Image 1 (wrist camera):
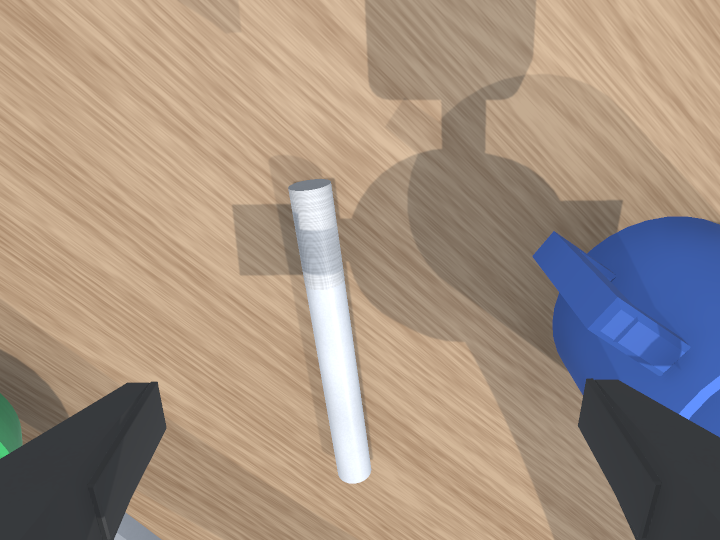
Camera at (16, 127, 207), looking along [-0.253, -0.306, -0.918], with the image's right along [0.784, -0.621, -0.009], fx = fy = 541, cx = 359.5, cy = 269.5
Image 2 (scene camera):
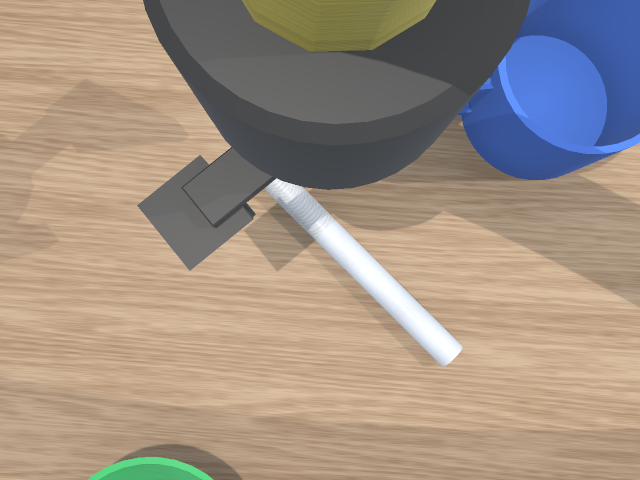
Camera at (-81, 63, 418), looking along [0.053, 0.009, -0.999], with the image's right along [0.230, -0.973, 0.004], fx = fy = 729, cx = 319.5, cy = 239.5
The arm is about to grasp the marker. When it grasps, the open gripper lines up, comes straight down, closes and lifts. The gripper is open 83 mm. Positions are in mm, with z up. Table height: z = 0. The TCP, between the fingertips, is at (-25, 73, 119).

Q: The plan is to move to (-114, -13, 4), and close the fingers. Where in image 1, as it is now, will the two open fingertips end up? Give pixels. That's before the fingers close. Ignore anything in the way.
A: (247, 464) and (419, 463)

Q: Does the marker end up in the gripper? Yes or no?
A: Yes
